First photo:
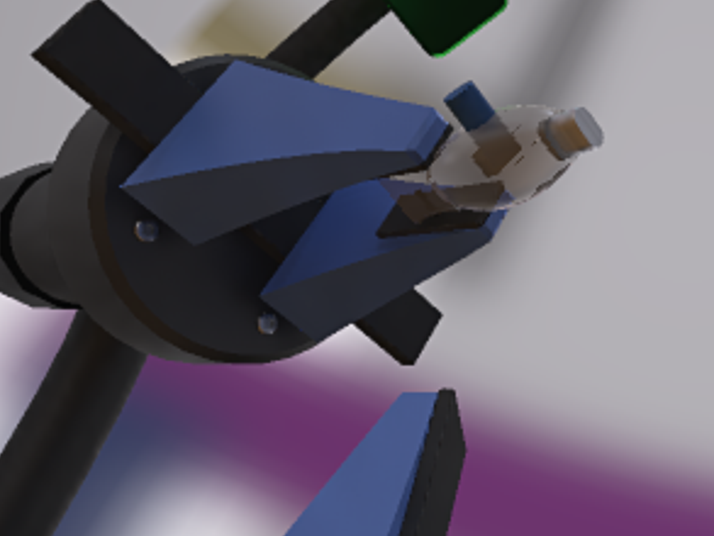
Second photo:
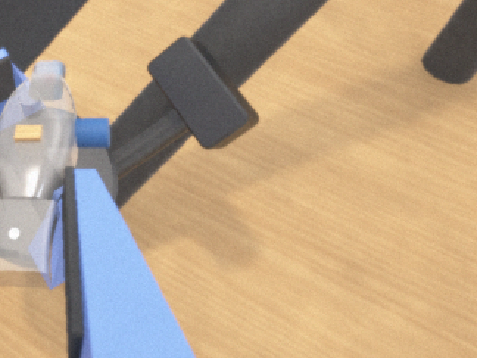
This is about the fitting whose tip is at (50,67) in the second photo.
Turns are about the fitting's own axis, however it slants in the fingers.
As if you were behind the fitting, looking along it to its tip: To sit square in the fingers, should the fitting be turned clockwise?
yes
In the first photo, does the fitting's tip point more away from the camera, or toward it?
toward
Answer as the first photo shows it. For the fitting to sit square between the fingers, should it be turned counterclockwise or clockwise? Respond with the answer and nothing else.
counterclockwise
